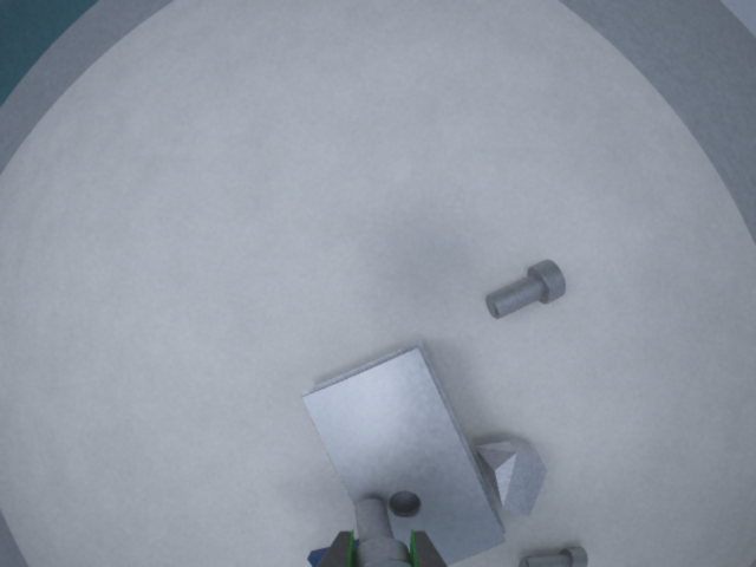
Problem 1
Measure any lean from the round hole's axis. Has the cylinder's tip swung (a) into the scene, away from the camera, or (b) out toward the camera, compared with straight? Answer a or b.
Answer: b
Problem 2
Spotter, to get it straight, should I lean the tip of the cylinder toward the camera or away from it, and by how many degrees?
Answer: Away from the camera, 13°
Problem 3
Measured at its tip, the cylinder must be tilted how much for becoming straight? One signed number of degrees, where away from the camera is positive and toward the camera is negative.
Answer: +13°
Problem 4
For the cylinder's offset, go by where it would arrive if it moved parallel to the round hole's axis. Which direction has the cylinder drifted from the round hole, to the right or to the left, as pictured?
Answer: It has drifted to the left.
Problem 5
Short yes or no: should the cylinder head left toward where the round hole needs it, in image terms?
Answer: No
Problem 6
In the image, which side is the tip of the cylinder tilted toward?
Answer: Left
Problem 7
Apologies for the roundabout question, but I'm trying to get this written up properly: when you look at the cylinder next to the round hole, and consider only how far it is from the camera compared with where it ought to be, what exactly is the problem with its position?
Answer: It's too far from the camera
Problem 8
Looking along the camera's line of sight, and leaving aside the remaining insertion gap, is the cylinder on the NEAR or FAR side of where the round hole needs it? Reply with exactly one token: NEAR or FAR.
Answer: FAR
